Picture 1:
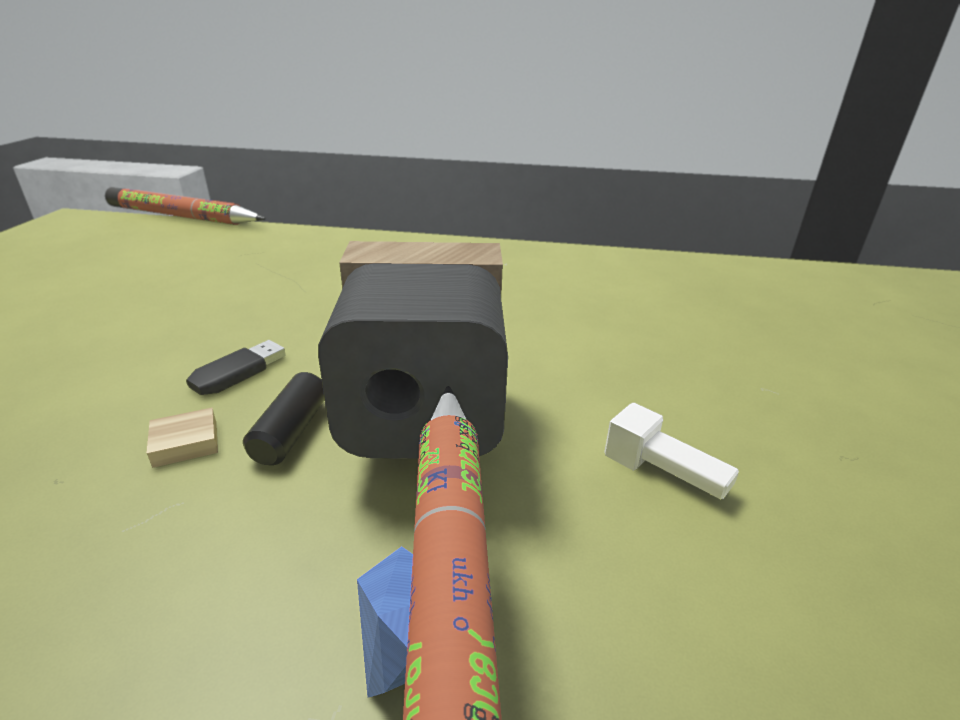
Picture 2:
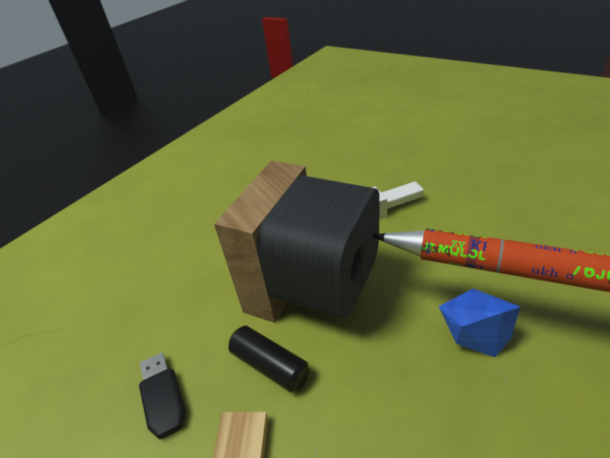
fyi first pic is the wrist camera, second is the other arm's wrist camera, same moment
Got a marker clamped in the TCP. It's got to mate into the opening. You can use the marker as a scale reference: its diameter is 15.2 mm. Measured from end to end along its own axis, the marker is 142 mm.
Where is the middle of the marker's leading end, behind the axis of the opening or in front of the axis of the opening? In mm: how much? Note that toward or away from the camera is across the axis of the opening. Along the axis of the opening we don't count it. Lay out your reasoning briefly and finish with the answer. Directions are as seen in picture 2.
Picture 2: leading end at (372, 235), opening at (357, 263)
Picture 1: leading end at (448, 388), opening at (392, 394)
Let g be the gap along the axis, d the offset away from picture 2's camera, and s the offset downward in picture 2
s ≈ -15.2 mm
In picture 2 it looks 4.0 mm out along the axis: 0.97 g + 0.24 d + 0.01 s = 4.0
In picture 1 it looks 16.0 mm across the axis (right is positive): 0.83 d - 0.56 s = 16.0
Solving: g = 2.0 mm, d = 9.0 mm
Answer: Behind, 9.0 mm
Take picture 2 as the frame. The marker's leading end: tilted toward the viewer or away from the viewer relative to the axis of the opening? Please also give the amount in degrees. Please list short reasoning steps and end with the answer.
If it were straight, the marker would be seen about 77° from end-on
It's seen about 76° from end-on
Its rear end leans 77 - 76 = 1° toward the viewer, so its leading end points away from the viewer
Answer: Away, 1°
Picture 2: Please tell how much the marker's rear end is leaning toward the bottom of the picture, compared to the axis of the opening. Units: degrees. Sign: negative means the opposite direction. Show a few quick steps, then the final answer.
Leading end at (372, 235)
50 mm back along its center line: (479, 252)
If it were straight, that would be at (478, 259)
The difference has a component of 6.4 px toward the top of the picture
At about 2.2 px/mm, that's 6.4 / 2.2 = 2.9 mm
Its rear end leans asin(2.9 / 50) = 3° that way, so its leading end points toward the bottom of the picture
Answer: -3
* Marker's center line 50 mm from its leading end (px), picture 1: (449, 506)
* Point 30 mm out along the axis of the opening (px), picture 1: (379, 461)
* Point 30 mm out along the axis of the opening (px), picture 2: (420, 279)
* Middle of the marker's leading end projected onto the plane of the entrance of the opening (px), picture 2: (369, 234)
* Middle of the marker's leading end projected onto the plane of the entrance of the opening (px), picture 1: (448, 384)
